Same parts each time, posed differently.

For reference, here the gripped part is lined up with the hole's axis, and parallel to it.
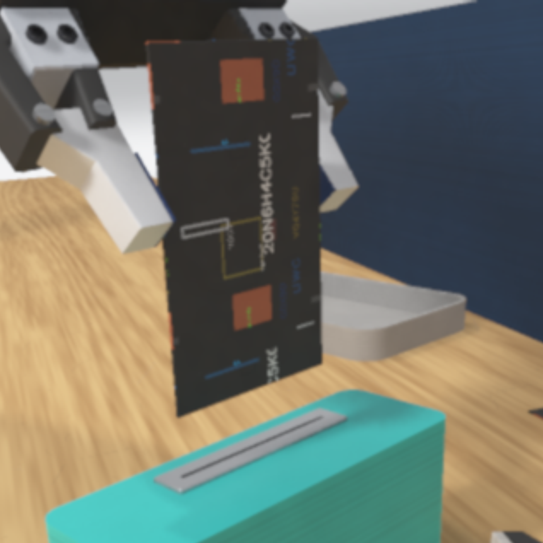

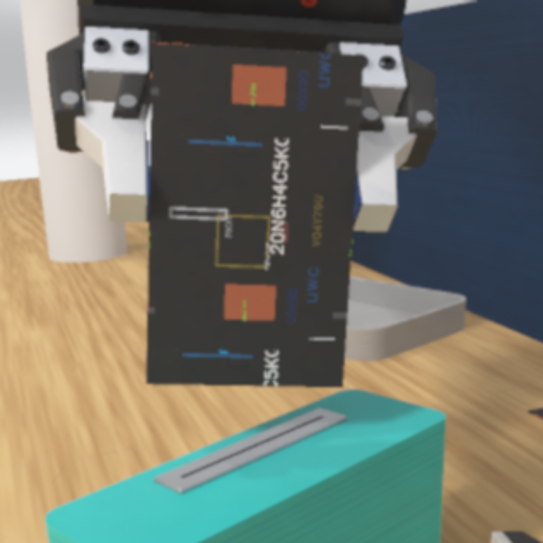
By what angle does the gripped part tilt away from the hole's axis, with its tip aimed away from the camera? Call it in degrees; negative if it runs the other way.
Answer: -11
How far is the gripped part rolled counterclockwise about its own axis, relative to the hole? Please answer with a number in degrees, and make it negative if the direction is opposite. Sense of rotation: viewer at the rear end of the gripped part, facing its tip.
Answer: -36
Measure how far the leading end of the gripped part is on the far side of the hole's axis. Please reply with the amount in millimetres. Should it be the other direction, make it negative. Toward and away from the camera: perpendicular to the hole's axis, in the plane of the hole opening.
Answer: 3

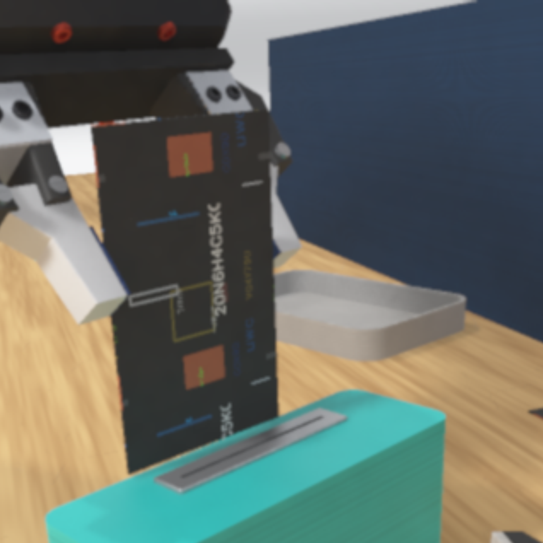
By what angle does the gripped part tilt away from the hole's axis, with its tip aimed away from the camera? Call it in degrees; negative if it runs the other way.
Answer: 0
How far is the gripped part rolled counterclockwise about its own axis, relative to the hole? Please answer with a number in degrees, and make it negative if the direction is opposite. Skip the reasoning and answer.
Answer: -2
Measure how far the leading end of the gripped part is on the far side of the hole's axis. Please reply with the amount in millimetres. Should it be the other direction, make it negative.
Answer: 2
